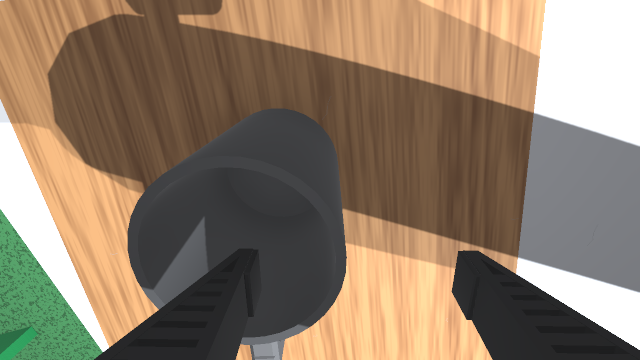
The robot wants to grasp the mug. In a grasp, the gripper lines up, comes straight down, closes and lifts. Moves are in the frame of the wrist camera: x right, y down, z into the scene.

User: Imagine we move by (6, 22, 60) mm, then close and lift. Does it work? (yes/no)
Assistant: no
